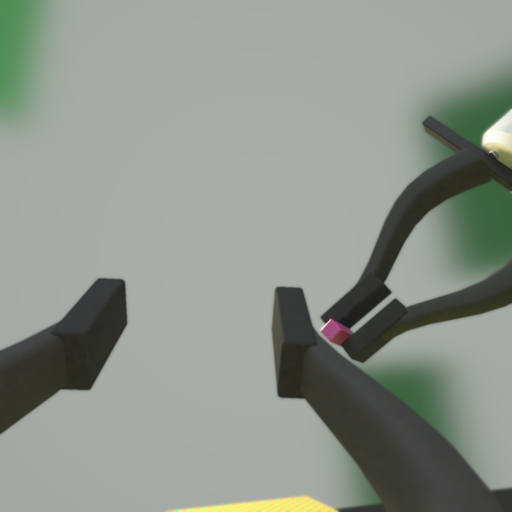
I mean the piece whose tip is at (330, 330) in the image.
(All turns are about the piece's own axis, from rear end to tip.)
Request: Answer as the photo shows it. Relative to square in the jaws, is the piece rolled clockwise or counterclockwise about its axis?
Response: Counterclockwise
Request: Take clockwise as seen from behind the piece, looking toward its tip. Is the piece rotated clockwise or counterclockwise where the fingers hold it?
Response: Clockwise
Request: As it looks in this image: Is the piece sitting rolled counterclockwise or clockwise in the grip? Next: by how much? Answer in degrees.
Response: Counterclockwise, 7°
